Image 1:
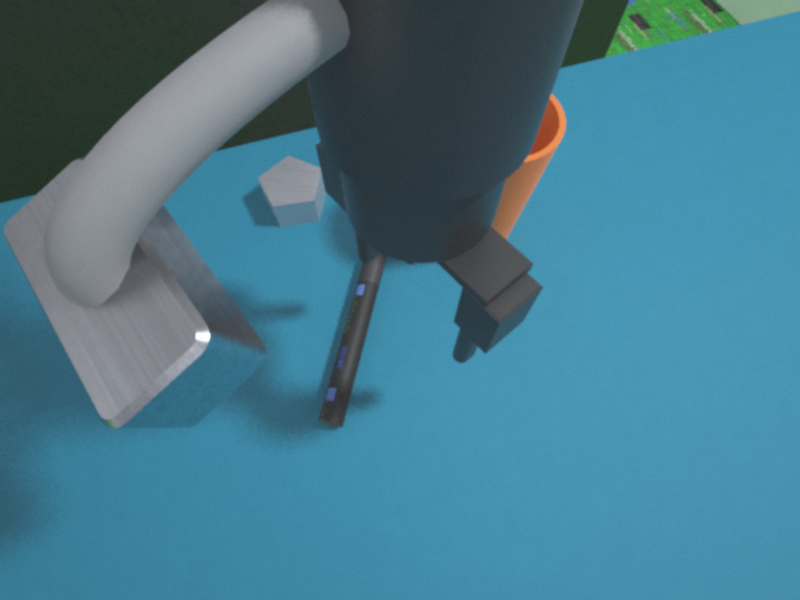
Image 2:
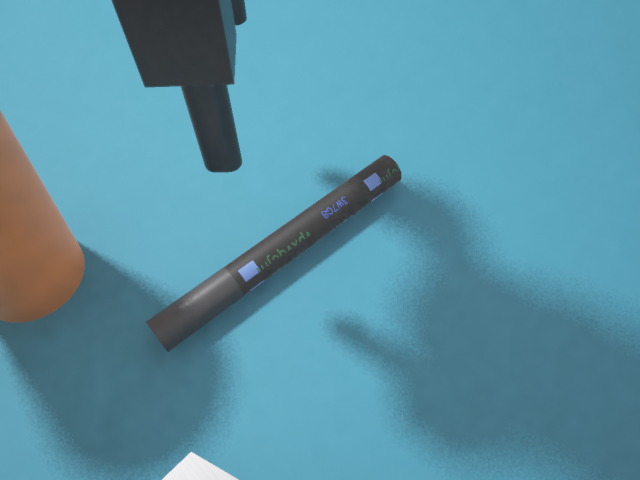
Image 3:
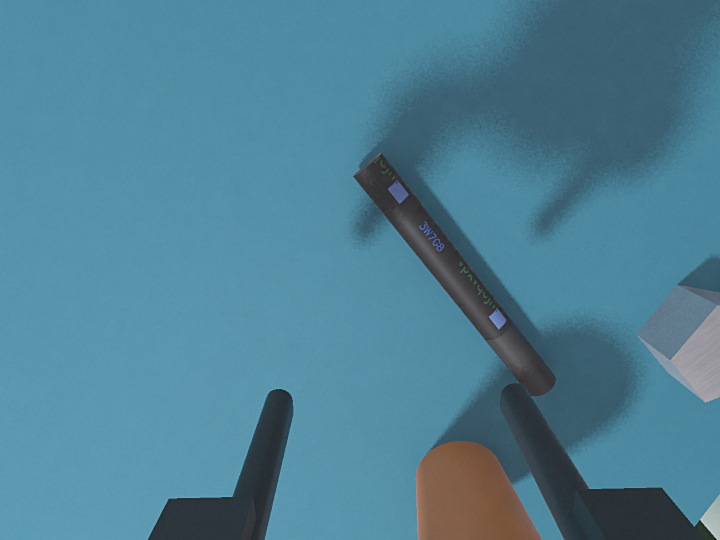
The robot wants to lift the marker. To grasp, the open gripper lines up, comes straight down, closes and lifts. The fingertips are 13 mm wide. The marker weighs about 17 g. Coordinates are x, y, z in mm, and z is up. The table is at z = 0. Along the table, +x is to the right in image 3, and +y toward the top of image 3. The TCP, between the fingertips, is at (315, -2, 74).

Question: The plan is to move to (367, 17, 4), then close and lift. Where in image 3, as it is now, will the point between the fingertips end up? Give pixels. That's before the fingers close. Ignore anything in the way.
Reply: (493, 279)

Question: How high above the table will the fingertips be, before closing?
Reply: 4 mm

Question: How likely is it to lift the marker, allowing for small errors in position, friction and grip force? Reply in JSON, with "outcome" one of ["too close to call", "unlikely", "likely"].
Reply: {"outcome": "likely"}
